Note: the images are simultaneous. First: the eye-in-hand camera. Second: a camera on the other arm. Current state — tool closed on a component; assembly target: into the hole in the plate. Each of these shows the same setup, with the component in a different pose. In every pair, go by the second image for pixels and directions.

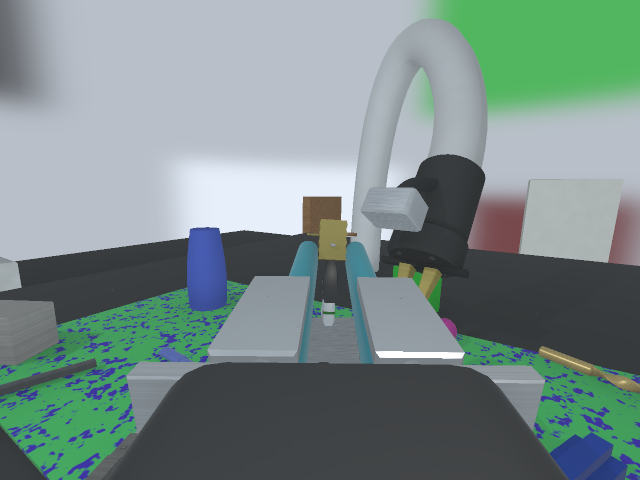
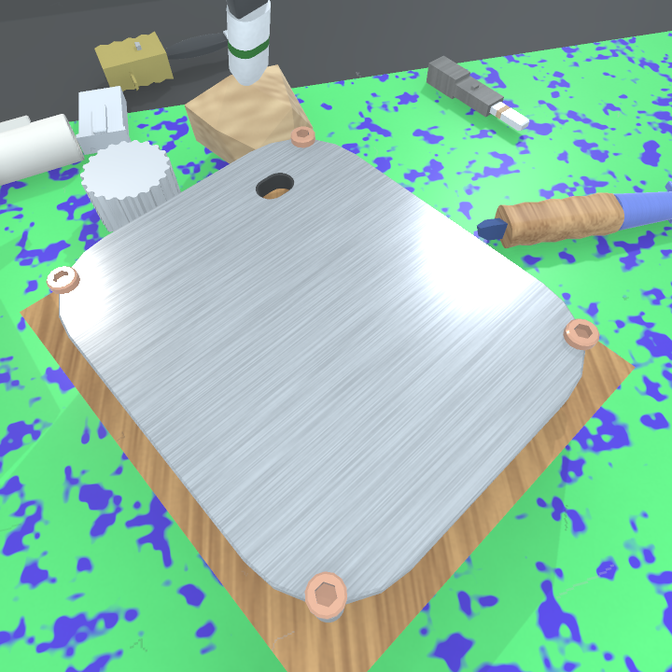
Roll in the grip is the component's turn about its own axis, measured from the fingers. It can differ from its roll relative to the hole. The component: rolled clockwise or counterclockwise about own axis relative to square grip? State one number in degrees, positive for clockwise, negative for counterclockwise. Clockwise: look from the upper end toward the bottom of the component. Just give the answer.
-5
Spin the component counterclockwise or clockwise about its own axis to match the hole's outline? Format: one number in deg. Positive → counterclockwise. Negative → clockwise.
-4
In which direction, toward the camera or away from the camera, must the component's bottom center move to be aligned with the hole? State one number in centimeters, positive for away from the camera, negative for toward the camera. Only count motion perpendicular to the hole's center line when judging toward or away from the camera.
+0.1
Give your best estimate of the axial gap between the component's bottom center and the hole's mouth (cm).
2.6 cm

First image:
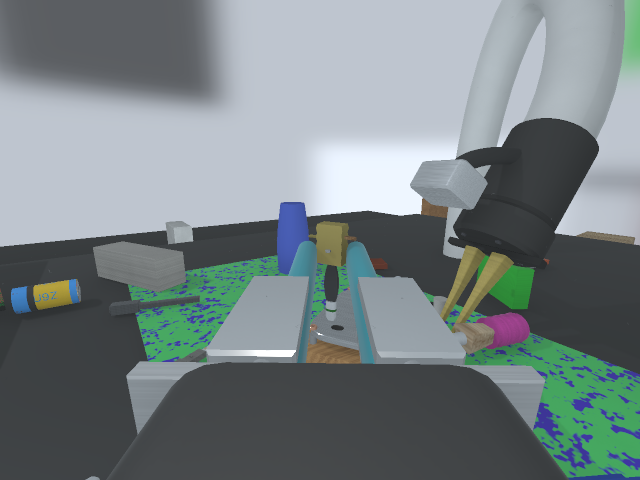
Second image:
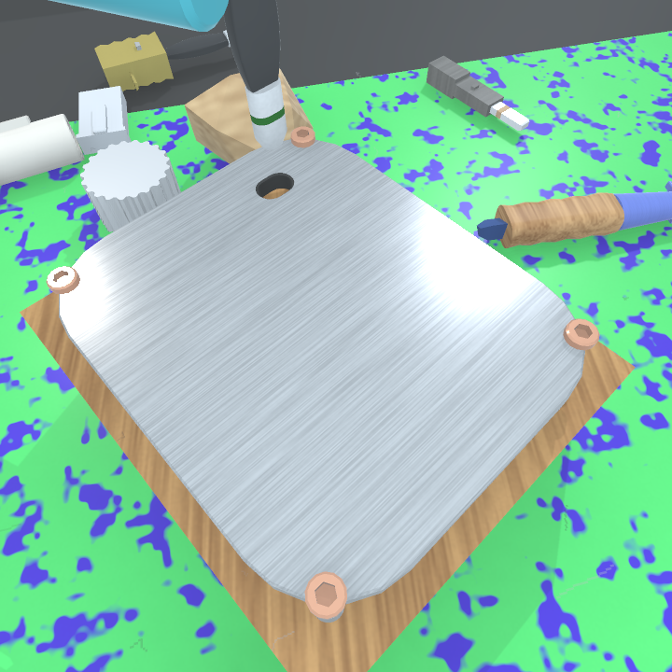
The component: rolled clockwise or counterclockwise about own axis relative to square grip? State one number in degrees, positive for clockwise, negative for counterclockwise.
+25
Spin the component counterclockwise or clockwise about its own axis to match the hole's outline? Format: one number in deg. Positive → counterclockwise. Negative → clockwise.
+1
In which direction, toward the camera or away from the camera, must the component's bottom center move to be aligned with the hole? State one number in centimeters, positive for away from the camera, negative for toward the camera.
-0.5
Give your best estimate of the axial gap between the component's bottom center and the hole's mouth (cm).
0.7 cm

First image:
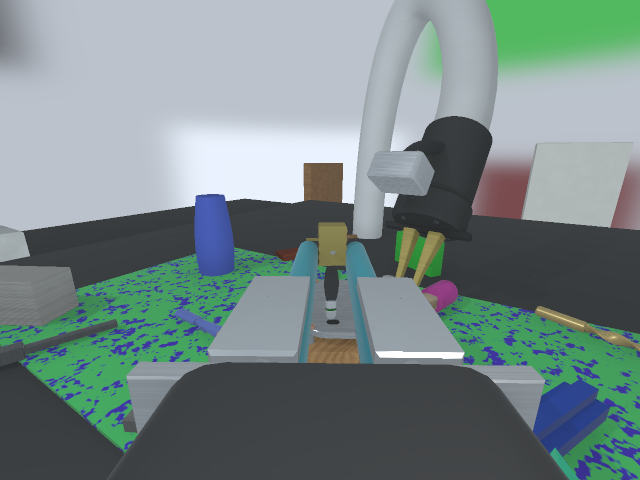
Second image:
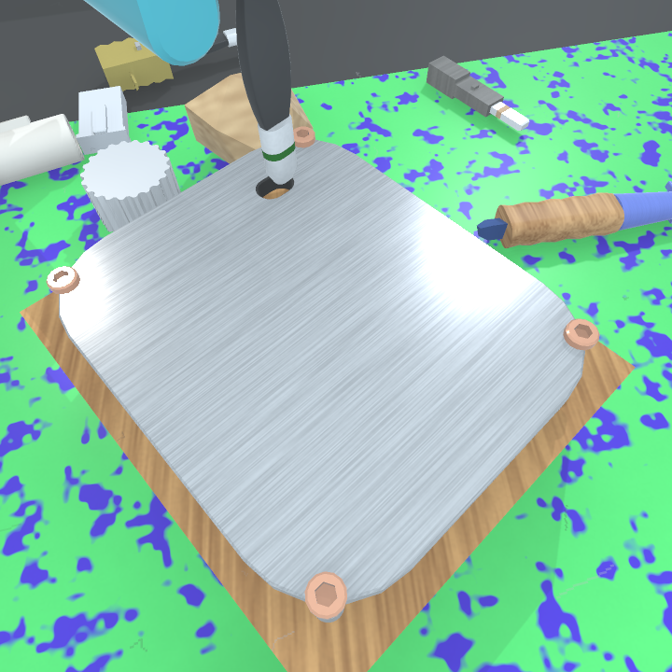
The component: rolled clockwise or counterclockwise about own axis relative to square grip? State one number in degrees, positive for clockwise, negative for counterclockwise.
-4
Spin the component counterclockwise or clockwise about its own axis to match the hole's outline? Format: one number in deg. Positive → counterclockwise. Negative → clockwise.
-4
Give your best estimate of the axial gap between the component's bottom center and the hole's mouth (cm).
0.2 cm
